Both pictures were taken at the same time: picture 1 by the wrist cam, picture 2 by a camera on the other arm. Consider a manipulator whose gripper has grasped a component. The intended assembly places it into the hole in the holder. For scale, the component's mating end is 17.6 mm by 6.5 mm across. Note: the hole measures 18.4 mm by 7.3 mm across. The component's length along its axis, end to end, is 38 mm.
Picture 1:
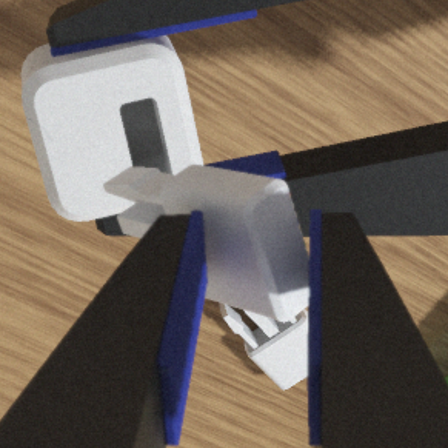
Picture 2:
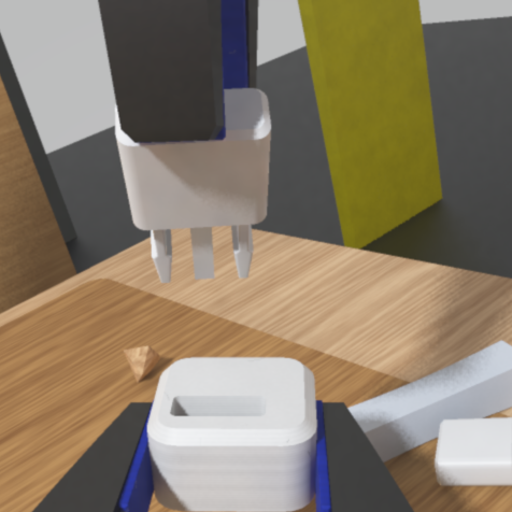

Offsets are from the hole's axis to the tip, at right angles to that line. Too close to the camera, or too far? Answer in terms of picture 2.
Too far.
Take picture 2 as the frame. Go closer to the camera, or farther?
Closer.
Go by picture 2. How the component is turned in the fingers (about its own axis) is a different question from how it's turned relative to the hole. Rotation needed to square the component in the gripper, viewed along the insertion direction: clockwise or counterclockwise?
Clockwise
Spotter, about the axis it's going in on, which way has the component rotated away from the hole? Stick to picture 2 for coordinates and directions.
Counterclockwise
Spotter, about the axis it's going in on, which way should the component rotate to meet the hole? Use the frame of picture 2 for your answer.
Clockwise
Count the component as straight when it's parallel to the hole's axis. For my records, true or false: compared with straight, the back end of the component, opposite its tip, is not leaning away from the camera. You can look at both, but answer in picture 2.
True
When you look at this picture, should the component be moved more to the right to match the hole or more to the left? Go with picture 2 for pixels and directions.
right
